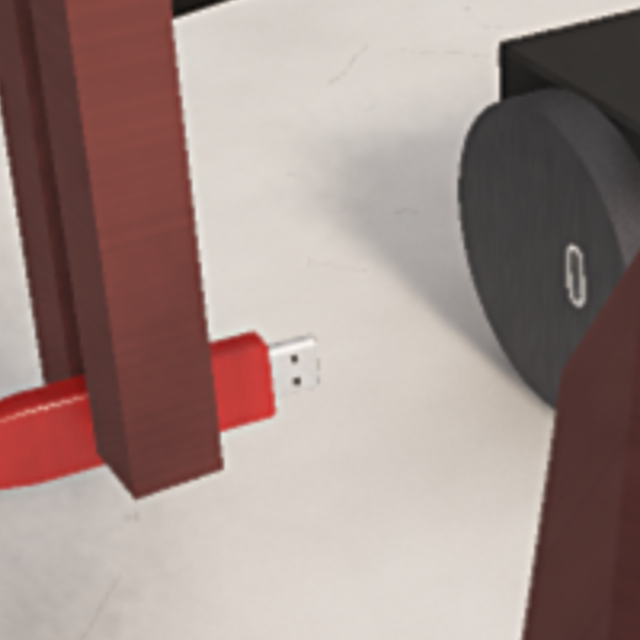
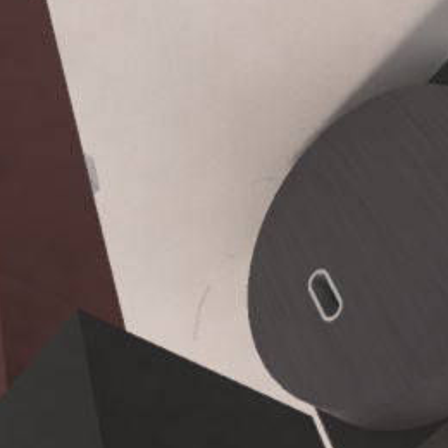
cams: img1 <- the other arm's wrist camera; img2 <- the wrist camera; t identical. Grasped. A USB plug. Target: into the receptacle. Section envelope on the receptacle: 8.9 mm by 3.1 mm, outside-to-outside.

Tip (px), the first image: (315, 359)

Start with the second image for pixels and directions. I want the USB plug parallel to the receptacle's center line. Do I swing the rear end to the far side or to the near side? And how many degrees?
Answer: Far side, 2 deg

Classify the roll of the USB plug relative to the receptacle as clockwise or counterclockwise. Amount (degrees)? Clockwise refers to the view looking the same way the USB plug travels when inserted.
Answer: Clockwise, 1 deg
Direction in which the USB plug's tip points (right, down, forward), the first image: [0.85, -0.22, 0.48]
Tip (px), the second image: (91, 177)
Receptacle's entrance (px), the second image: (325, 294)
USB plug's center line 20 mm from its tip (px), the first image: (173, 398)
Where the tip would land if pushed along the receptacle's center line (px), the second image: (325, 294)
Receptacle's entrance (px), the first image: (576, 275)

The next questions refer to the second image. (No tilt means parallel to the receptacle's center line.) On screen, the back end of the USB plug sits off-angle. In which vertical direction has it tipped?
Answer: Up

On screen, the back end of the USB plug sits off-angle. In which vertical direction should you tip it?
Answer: Down
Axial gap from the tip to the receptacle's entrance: 43.0 mm
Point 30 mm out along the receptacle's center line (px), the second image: (165, 215)
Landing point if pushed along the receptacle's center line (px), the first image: (575, 276)
